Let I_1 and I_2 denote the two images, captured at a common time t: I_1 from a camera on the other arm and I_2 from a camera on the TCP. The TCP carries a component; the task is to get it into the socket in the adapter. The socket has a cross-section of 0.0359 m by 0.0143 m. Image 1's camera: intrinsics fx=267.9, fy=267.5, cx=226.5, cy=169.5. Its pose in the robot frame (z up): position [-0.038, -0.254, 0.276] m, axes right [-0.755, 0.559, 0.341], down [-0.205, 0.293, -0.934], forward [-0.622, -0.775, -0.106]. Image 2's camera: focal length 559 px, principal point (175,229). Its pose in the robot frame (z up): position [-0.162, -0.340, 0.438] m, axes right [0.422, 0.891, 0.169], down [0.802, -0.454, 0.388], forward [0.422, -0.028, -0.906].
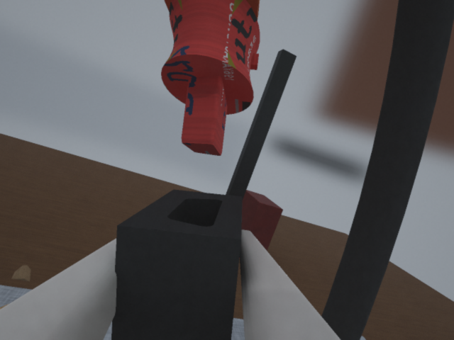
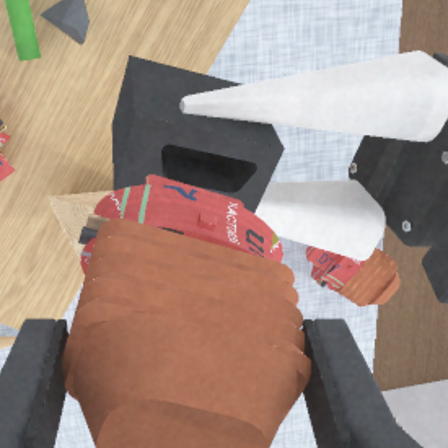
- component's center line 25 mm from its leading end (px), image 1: (211,82)
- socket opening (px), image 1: (197,208)
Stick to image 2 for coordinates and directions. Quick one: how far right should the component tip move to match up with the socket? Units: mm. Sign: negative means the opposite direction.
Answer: 7.5
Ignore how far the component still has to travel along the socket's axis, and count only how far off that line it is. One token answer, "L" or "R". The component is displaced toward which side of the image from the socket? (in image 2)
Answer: L
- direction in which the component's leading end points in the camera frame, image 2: [0.04, -0.56, 0.83]
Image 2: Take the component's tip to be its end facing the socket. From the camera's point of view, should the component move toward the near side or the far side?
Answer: Toward the far side.
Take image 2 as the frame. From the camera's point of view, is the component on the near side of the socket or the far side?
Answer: The near side.
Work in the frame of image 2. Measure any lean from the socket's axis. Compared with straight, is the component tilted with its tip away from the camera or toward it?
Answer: It's tilted with its tip away from the camera.
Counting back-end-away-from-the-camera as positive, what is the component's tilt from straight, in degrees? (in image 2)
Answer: -5 degrees
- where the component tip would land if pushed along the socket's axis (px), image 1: (198,203)
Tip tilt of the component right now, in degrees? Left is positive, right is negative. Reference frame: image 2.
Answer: -7°
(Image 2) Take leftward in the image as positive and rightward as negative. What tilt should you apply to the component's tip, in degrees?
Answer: 7°
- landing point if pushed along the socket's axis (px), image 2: (184,168)
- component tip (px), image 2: (191,200)
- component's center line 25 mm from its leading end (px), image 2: (189,245)
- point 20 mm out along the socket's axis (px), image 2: (215,202)
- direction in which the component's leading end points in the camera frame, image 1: [-0.11, 0.99, -0.06]
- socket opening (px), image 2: (206,170)
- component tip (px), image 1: (203,149)
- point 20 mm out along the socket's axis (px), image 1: (202,150)
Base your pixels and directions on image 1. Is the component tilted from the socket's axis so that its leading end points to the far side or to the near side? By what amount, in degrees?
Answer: 9° to the near side
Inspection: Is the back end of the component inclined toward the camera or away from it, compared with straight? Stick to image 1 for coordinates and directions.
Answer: The back end is inclined 9° away from the camera.
